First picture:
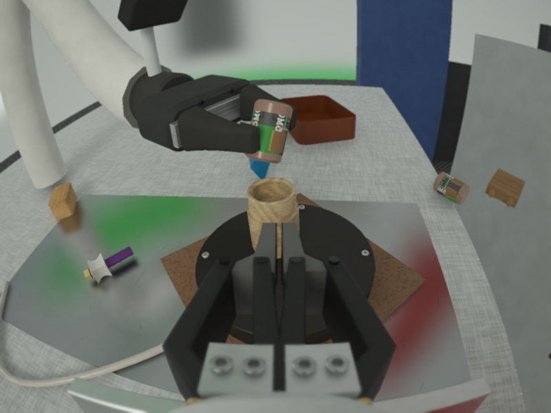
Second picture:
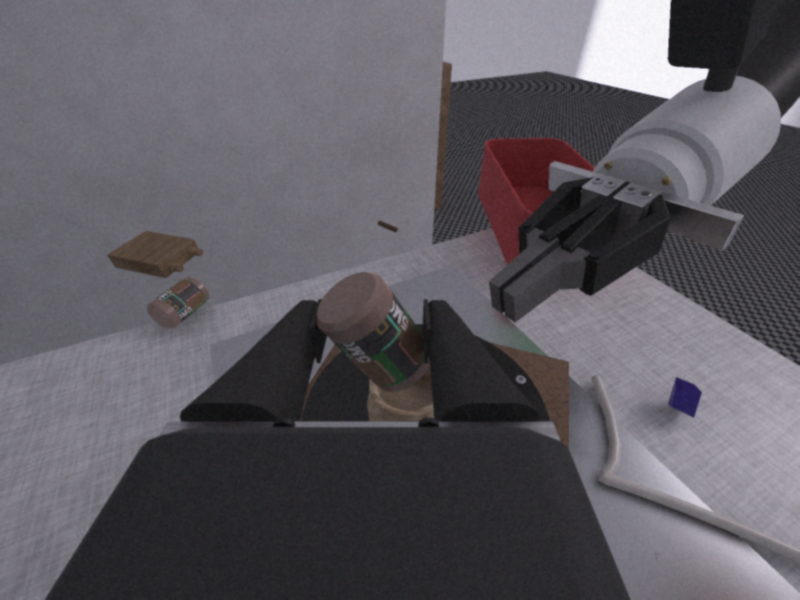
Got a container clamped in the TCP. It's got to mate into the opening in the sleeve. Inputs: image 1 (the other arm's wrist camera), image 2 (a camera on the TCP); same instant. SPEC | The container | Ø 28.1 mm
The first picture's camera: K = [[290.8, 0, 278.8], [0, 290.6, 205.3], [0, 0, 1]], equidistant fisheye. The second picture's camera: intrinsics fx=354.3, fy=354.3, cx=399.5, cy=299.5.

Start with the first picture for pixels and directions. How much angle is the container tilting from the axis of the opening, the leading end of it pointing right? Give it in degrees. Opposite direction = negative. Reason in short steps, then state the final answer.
Leading end at x=262, y=159
30 mm back along its center line: x=270, y=120
If it were straight, that would be at x=258, y=121
The difference has a component of 12.3 px right
At about 1.41 px/mm, that's 12.3 / 1.41 = 8.7 mm
Its top leans asin(8.7 / 30) = 17° that way, so its leading end points left
So: -17
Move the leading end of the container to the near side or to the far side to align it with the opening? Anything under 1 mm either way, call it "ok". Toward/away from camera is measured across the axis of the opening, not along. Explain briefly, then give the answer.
The first picture: leading end at x=262, y=159, opening at x=271, y=189
The second picture: leading end at x=403, y=364, opening at x=408, y=380
Let g be the gap along the axis, d the offset away from the first picture's camera, and s the offset to the right in the first picture
s ≈ -4.6 mm
In the first picture it looks 22.3 mm out along the axis: 0.84 g + 0.54 d + 0.01 s = 22.3
In the second picture it looks 6.7 mm out along the axis: 0.58 g - 0.53 d + 0.62 s = 6.7
Solving: g = 22.4 mm, d = 6.5 mm
So: near side
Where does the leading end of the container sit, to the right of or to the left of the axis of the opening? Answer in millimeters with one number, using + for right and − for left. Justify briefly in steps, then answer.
Leading end at x=262, y=159, opening at x=271, y=189
Gap along the axis ≈ 22.4 mm
Pushed straight in, it lands at x=264, y=185
Its miss has a component of 6.0 px left
Scale that way ≈ 1.3 px/mm
Offset = 6.0 / 1.3 = 4.6 mm
So: -4.6
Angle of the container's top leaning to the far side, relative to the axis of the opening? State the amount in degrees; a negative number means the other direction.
22
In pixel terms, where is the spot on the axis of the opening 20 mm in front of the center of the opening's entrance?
x=269, y=166
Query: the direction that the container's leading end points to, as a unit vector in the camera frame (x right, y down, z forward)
[-0.21, 0.95, 0.22]
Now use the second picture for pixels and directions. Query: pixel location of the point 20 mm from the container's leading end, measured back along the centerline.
x=379, y=335
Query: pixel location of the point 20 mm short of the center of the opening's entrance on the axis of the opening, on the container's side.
x=408, y=353
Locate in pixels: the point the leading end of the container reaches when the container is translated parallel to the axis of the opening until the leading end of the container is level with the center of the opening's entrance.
x=403, y=394
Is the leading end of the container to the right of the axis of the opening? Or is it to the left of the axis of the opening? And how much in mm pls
2.1 mm left
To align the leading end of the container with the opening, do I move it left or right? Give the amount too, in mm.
2.1 mm right
